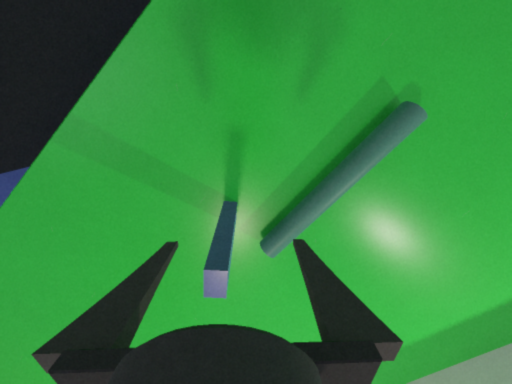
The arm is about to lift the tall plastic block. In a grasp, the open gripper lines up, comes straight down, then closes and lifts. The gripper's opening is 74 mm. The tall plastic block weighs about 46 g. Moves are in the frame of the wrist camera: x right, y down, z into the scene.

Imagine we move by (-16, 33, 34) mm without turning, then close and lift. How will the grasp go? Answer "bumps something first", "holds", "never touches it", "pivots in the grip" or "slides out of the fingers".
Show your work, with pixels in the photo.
Open fingertips: (175, 272) and (265, 270)
Their height above the table: 91 mm
Way in: clear.
The fingers overlap it by 18 mm from their tips.
Width at the pads: 17 mm
Once gripped, the pads press on it about 5° from head-on.
Weight: about 46 g
Center of mass: (224, 237), 6 mm horizontally from the middle of where it's gripped
The pads can hold that.
Answer: holds

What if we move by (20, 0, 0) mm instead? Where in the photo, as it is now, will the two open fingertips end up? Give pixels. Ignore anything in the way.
(209, 243) and (323, 241)

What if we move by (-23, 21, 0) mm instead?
(142, 276) and (257, 273)
